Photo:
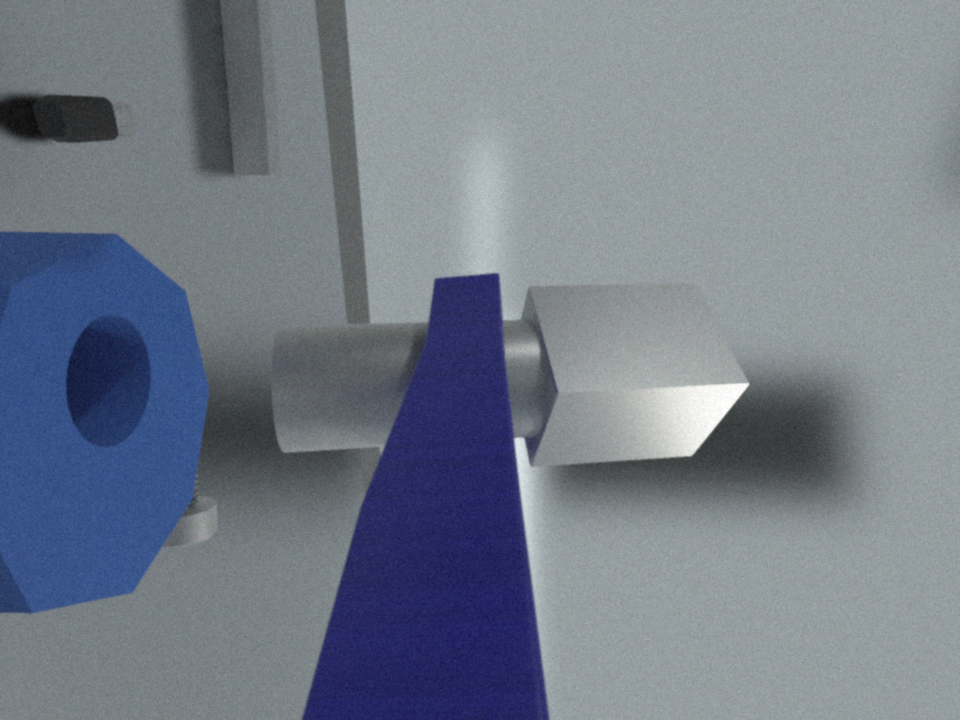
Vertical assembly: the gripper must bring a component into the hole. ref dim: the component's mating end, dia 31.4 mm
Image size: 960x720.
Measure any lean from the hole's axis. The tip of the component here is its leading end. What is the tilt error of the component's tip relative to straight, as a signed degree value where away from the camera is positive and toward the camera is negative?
-8°
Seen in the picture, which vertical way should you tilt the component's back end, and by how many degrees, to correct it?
Down, 4°
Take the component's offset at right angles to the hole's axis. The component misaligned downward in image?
Yes
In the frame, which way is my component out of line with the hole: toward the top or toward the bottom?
bottom
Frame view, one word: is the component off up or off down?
down
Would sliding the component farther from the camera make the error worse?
Yes
